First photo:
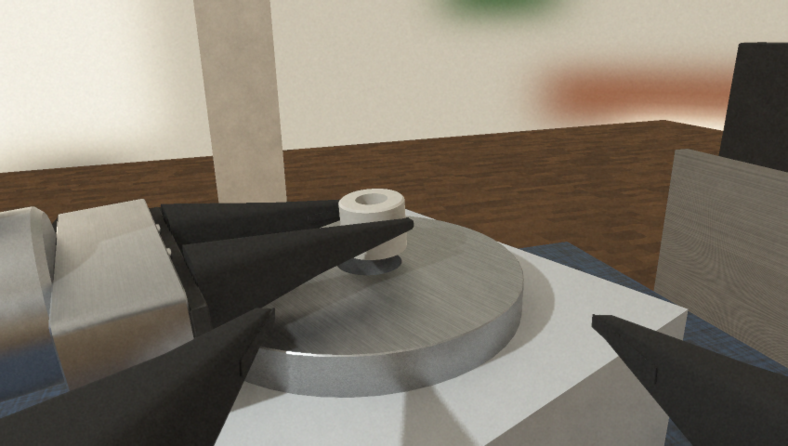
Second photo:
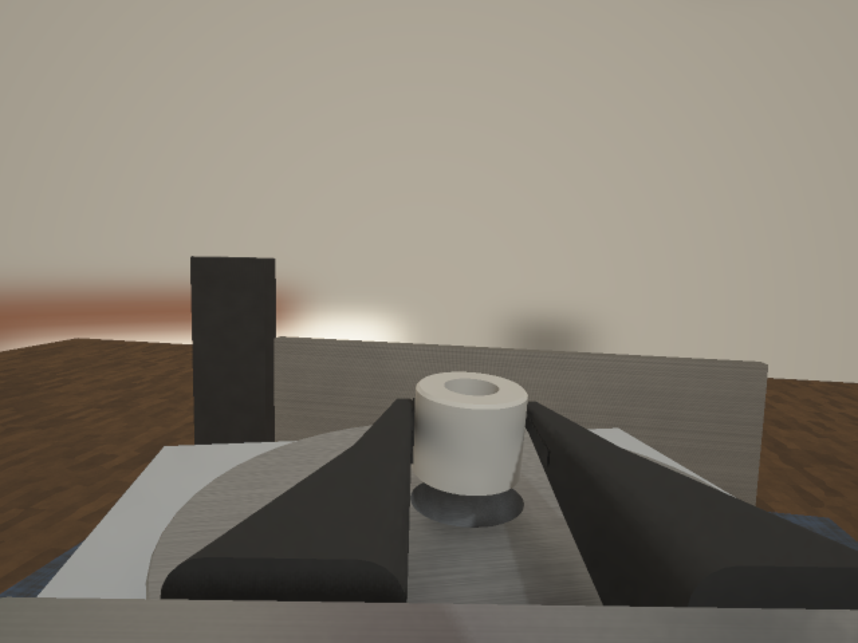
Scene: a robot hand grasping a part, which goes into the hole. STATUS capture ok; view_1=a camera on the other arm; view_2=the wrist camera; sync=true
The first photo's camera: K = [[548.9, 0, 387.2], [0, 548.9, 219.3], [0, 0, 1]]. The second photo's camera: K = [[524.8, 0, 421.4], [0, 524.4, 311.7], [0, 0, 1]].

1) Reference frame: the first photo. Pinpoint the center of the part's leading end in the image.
[375, 245]
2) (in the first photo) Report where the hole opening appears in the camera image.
[369, 261]
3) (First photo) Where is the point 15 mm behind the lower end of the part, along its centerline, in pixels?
[373, 219]
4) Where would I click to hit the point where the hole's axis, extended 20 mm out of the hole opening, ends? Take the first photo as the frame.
[368, 226]
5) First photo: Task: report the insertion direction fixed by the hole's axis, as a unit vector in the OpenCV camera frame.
[0.02, 0.95, 0.33]
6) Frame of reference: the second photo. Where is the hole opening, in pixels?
[466, 498]
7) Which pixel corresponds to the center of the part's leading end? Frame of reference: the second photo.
[465, 468]
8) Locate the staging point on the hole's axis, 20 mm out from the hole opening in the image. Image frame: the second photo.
[468, 435]
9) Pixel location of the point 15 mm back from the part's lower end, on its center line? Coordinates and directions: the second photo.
[469, 422]
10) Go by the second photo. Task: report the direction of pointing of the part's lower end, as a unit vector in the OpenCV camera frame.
[-0.05, 0.98, 0.17]
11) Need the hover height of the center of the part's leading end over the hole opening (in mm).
8
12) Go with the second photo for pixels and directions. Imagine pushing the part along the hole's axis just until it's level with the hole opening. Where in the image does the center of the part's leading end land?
[465, 493]
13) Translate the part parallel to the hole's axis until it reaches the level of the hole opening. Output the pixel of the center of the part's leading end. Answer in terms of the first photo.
[375, 260]
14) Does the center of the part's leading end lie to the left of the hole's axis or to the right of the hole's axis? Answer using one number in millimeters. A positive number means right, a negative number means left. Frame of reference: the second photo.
-1
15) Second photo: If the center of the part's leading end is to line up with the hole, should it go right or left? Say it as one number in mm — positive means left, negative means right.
-1
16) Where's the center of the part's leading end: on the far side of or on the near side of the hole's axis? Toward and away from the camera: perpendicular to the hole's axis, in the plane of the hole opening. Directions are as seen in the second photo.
far side
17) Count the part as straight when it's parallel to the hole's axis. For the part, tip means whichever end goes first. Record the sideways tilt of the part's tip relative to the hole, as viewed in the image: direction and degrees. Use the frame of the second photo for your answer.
Left, 2°
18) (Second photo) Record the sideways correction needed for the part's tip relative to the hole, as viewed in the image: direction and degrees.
Right, 2°
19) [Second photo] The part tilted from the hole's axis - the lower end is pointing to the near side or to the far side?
far side
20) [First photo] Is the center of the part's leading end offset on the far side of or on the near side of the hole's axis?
far side
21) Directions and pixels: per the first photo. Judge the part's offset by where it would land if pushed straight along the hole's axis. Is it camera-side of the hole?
No.
